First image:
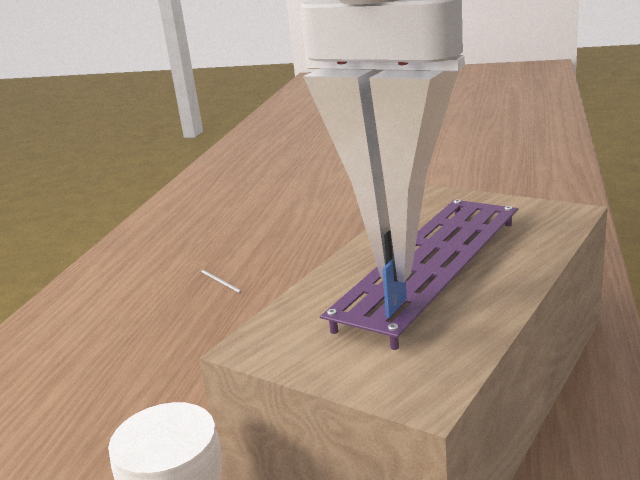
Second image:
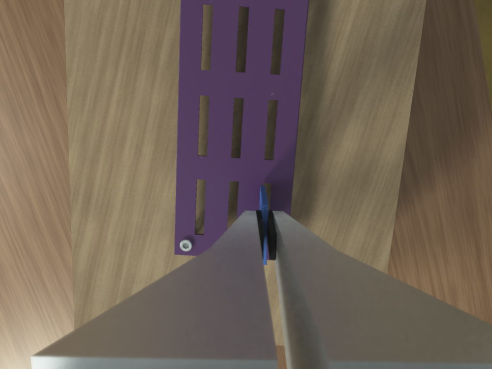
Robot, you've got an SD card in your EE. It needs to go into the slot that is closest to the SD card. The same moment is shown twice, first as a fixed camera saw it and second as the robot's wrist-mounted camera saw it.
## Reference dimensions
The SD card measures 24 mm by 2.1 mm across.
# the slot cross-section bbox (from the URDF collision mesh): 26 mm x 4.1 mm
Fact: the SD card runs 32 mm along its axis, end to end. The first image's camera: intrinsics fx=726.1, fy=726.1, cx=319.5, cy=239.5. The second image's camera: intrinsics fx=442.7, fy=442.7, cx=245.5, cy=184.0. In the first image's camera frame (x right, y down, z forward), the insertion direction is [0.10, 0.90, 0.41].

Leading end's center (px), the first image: [396, 308]
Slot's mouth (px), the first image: [398, 311]
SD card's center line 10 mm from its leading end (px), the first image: [395, 293]
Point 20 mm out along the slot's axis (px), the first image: [396, 281]
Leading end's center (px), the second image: [261, 211]
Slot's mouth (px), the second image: [265, 211]
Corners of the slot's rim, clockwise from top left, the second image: [262, 183], [271, 183], [267, 238], [258, 238]
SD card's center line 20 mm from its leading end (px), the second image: [263, 225]
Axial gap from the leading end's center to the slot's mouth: 0.2 cm
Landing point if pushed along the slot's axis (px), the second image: [261, 210]
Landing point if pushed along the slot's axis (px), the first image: [396, 310]

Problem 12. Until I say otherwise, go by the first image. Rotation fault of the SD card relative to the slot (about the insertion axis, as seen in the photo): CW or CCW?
CCW

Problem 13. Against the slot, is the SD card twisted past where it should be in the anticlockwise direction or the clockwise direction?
anticlockwise

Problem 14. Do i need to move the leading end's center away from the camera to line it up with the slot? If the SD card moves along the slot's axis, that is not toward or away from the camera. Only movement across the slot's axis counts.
No

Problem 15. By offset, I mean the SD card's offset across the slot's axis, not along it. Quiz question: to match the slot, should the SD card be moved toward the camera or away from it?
Toward it

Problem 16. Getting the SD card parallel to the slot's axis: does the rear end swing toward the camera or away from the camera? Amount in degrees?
0 degrees

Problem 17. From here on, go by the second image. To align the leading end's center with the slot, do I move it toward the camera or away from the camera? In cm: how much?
0.1 cm away

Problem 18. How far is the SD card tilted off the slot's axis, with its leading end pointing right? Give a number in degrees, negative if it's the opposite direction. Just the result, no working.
0
